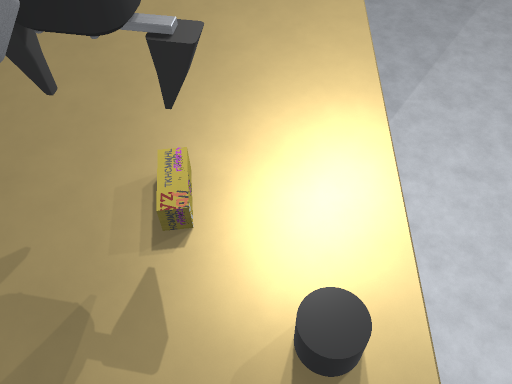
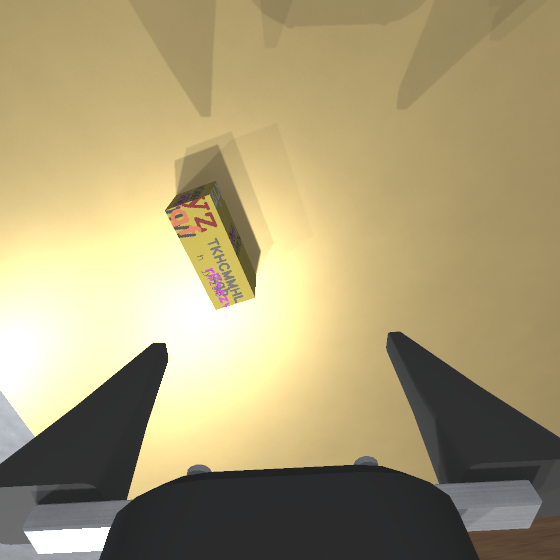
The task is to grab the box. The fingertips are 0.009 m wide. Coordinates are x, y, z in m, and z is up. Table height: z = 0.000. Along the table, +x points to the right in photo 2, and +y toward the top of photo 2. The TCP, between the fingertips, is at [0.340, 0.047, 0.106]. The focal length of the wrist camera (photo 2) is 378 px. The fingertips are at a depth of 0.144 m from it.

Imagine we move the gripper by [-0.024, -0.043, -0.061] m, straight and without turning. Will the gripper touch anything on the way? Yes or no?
No

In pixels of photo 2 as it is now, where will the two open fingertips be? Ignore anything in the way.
[159, 342] and [305, 335]

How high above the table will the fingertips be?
0.044 m
